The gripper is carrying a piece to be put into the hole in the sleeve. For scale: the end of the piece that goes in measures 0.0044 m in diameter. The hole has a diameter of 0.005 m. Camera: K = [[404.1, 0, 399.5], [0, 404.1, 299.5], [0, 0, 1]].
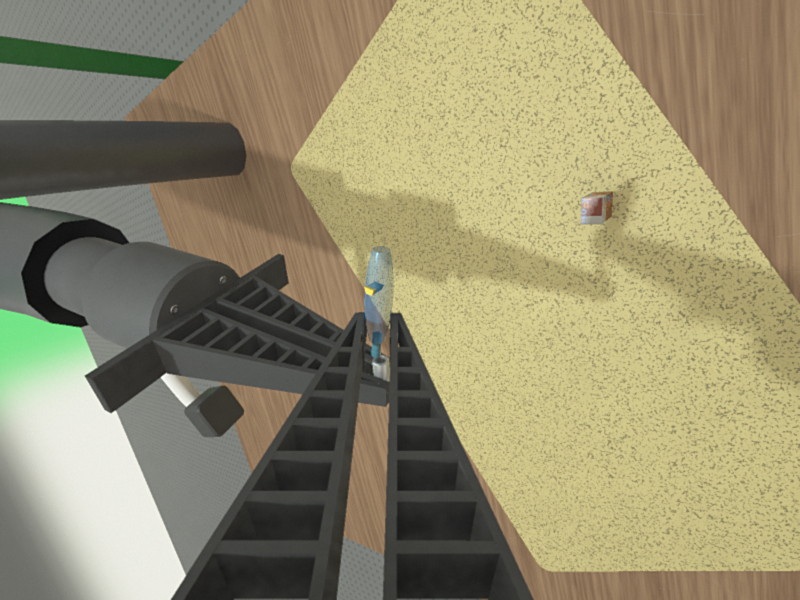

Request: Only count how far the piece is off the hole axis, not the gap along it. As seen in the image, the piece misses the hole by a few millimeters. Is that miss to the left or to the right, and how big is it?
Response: To the left, 1.8 mm

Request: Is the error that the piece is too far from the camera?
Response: Yes

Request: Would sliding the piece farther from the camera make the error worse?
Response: Yes

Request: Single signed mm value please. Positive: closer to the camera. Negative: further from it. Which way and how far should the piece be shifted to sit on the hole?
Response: 2.8

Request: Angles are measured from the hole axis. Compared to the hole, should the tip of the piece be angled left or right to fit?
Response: Right.

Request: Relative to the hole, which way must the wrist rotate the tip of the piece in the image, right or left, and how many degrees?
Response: Right, 7 degrees

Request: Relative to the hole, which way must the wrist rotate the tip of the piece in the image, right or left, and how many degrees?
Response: Right, 7 degrees
